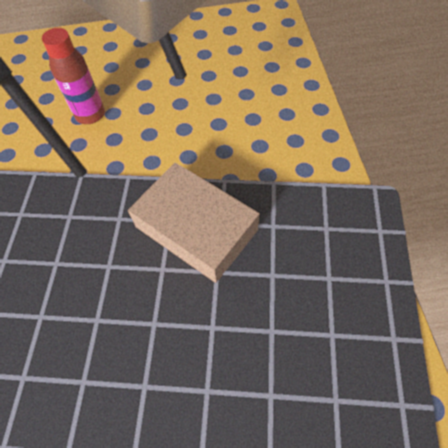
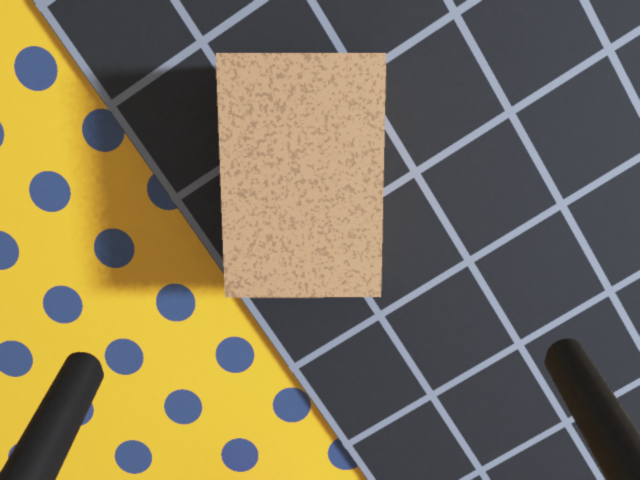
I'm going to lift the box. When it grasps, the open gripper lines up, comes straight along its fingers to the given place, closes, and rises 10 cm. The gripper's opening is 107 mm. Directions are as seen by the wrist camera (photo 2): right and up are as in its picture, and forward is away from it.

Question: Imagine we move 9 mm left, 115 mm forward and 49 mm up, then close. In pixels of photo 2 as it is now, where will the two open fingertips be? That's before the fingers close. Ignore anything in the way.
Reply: (187, 199) and (416, 193)

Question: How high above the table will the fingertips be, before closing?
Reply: 27 mm

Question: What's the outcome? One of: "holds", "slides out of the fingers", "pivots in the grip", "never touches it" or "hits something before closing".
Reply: holds

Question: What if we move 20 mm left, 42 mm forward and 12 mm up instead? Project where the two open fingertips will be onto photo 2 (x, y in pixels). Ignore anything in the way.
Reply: (97, 295) and (427, 286)

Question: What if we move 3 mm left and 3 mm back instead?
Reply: (85, 368) and (537, 355)
